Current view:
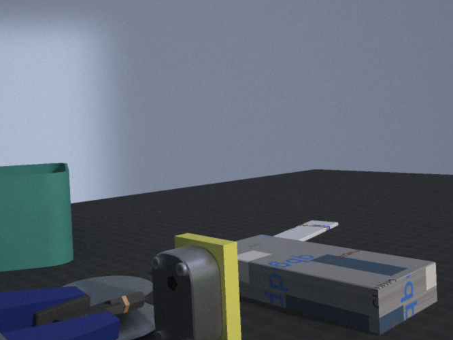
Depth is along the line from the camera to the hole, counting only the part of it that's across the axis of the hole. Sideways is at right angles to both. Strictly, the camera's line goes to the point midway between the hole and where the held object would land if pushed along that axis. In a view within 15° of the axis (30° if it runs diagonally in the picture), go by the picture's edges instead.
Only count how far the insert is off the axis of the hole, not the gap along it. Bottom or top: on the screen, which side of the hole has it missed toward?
bottom
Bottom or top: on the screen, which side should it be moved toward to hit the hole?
top
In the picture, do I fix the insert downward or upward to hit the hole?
Fix it upward in the picture.
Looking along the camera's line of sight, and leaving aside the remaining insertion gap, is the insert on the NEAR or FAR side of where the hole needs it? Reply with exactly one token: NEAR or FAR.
FAR
